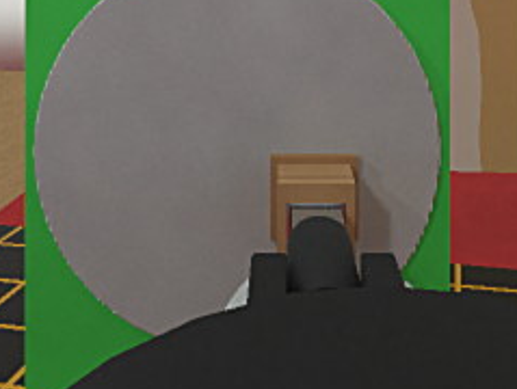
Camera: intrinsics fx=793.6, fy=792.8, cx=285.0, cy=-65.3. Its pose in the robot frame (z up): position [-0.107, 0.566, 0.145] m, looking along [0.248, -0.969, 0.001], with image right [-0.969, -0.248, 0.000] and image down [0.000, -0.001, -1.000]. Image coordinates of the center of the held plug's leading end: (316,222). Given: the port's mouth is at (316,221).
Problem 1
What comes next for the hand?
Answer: It's lined up and straight, so slide it straight in.
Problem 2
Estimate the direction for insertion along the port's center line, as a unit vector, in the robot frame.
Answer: [0.25, -0.97, 0.00]
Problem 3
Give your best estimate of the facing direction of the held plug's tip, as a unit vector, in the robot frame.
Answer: [0.25, -0.97, 0.00]
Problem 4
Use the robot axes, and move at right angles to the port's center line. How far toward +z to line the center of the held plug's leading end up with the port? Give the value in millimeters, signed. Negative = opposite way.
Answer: 0
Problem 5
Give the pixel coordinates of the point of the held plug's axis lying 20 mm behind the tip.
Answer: (320,256)
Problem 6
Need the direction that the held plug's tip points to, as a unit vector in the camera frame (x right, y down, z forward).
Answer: [0.00, 0.00, 1.00]
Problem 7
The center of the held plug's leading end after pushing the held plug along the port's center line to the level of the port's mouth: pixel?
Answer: (316,221)
